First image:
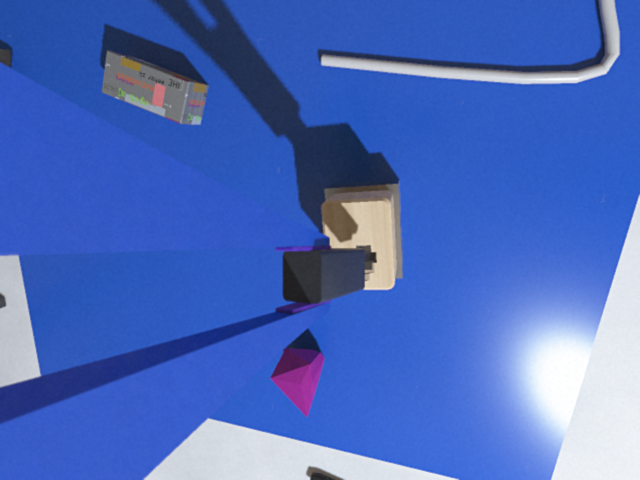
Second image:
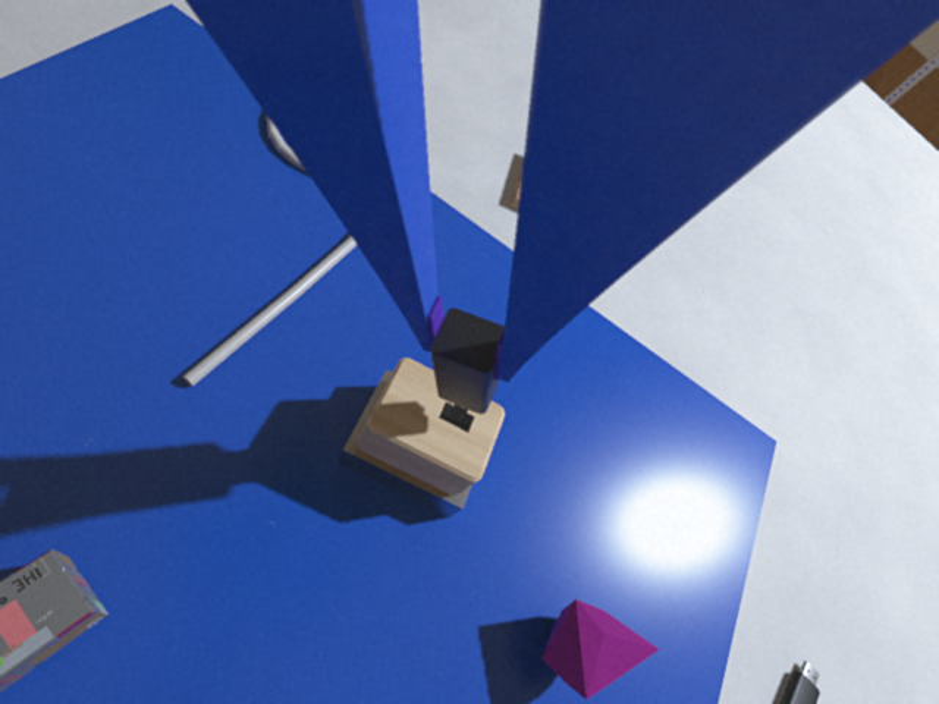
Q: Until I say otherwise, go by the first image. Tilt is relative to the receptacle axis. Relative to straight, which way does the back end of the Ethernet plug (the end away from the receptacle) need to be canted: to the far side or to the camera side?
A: Far side

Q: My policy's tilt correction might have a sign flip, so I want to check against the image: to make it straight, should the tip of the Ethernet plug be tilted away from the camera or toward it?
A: The tip should be tilted toward the camera.

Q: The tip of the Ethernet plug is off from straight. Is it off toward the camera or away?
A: away

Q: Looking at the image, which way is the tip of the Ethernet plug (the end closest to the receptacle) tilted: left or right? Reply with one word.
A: right

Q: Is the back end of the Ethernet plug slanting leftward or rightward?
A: It slants leftward.

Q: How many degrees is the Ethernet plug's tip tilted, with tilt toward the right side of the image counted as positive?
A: 18°

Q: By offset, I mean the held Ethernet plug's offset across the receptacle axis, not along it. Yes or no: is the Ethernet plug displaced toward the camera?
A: Yes

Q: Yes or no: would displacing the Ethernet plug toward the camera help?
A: No

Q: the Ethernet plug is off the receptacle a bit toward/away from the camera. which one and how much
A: toward, 0.9 mm
